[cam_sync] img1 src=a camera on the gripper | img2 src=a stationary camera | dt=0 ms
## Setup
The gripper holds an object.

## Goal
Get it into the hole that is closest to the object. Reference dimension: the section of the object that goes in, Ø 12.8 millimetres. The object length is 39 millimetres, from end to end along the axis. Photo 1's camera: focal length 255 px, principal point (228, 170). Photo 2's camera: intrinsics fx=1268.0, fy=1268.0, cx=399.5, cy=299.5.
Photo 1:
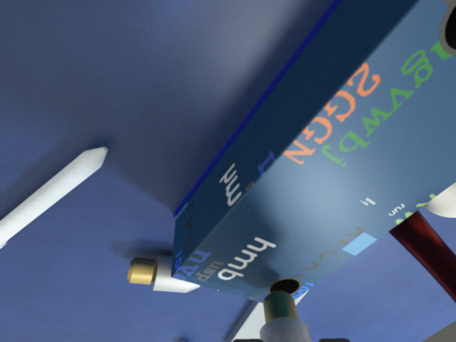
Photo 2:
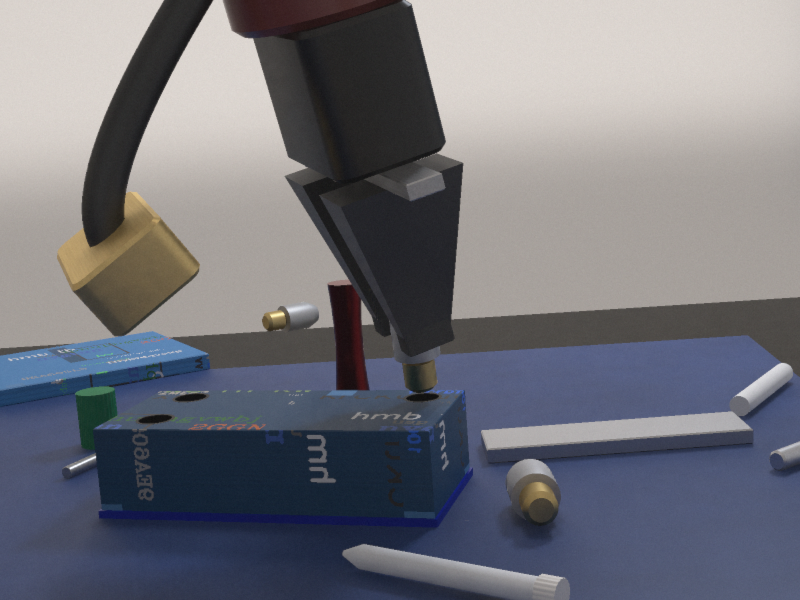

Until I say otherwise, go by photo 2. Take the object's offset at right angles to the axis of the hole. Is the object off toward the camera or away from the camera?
toward the camera
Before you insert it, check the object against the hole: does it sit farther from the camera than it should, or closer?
Closer
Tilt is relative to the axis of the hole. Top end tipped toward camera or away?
toward
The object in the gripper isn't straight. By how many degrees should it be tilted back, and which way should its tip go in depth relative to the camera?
8°, tip toward the camera
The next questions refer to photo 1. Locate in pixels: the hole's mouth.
(284, 287)
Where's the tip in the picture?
(277, 297)
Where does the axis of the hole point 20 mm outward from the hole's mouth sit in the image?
(300, 337)
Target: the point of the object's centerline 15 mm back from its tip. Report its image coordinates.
(284, 335)
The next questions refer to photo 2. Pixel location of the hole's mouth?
(422, 397)
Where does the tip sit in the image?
(421, 388)
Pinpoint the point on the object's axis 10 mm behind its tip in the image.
(418, 364)
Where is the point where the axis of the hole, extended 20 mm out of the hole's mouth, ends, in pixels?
(419, 348)
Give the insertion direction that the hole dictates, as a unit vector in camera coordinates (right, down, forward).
[0.07, 0.98, 0.17]
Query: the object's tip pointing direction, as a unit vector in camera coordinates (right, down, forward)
[0.13, 0.94, 0.30]
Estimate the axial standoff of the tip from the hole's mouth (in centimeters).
0.49 cm
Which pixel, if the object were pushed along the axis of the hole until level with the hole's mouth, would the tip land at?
(422, 400)
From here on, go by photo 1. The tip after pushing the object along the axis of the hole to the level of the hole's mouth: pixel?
(274, 286)
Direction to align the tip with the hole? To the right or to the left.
Right
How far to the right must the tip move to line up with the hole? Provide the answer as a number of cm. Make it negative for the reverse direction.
0.40
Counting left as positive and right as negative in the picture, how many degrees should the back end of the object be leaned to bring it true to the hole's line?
-5°
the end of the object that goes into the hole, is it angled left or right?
right
